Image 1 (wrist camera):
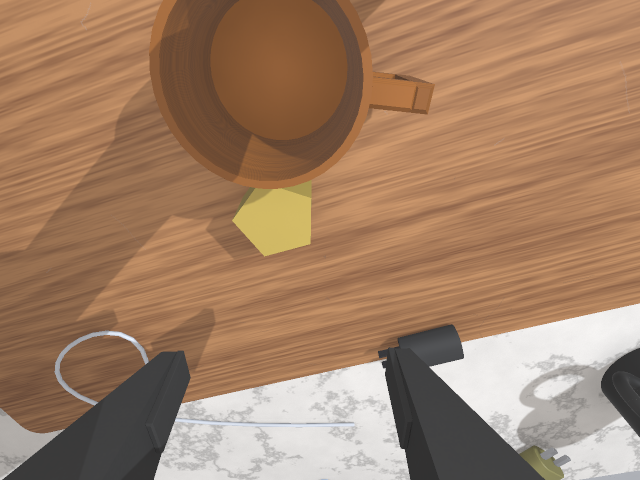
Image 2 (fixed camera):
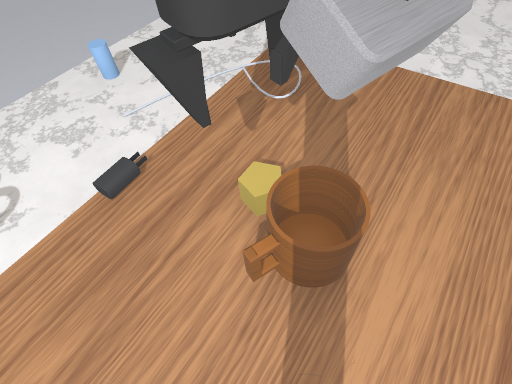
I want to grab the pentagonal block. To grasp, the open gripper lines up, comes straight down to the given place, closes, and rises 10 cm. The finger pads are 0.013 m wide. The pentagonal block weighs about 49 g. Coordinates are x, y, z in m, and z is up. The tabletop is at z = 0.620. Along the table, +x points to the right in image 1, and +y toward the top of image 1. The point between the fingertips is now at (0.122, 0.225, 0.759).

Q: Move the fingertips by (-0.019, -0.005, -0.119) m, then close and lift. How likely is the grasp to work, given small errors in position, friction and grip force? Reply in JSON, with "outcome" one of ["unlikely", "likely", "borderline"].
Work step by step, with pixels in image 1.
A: Open fingertips: (217, 219) and (321, 218)
Their height above the table: 0.020 m
Way in: clear.
The fingers overlap it by 0.016 m from their tips.
Width at the pads: 0.044 m
Once gripped, the pads press on it about 15° from head-on.
Weight: about 49 g
Center of mass: (278, 208), 0.007 m horizontally from the middle of where it's gripped
The pads can hold that.
Answer: {"outcome": "likely"}
